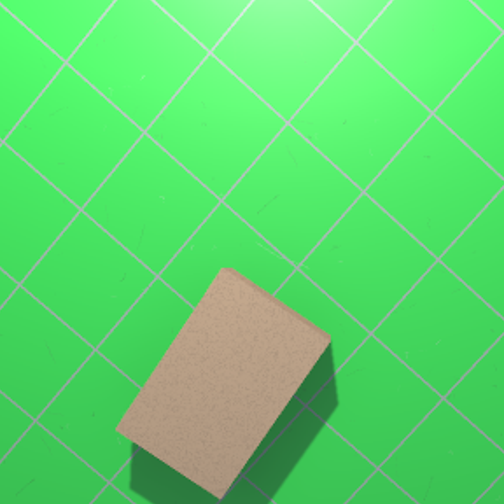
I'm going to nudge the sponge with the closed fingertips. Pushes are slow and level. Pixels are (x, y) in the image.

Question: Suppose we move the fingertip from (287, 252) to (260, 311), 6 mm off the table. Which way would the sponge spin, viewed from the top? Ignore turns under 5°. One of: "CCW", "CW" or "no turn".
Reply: no turn
